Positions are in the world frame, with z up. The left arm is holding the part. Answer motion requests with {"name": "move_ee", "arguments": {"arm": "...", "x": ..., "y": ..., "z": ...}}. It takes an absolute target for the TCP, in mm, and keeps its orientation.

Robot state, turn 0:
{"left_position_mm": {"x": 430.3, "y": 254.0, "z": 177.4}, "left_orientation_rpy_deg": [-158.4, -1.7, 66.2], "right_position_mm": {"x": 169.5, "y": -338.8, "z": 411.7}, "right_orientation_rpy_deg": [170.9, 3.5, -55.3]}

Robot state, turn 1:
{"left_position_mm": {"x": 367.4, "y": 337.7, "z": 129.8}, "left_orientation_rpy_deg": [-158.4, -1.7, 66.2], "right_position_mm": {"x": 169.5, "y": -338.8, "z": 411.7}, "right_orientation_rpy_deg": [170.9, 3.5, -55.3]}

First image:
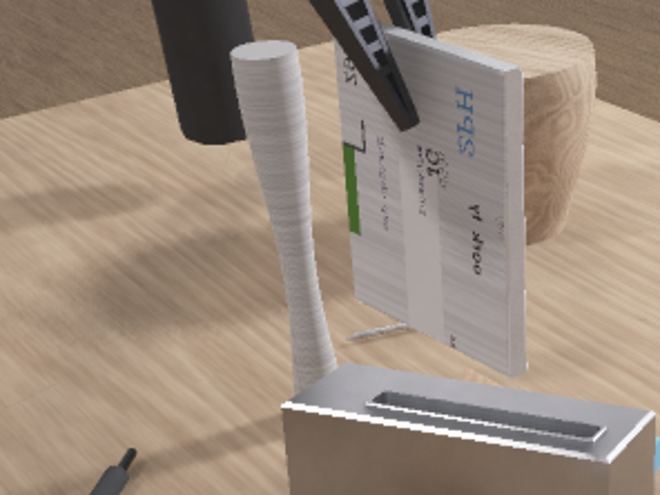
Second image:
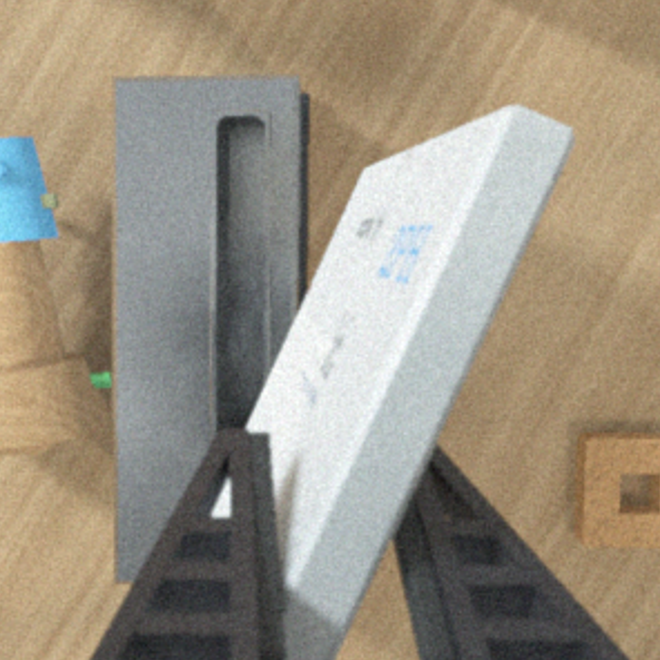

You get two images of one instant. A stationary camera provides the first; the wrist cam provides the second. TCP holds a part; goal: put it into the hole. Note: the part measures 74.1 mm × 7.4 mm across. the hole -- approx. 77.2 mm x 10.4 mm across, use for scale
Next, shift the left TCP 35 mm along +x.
{"name": "move_ee", "arguments": {"arm": "left", "x": 402.4, "y": 337.7, "z": 129.8}}
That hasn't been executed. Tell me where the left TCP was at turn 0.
{"x": 430.3, "y": 254.0, "z": 177.4}
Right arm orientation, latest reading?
[170.9, 3.5, -55.3]
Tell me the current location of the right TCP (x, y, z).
{"x": 169.5, "y": -338.8, "z": 411.7}
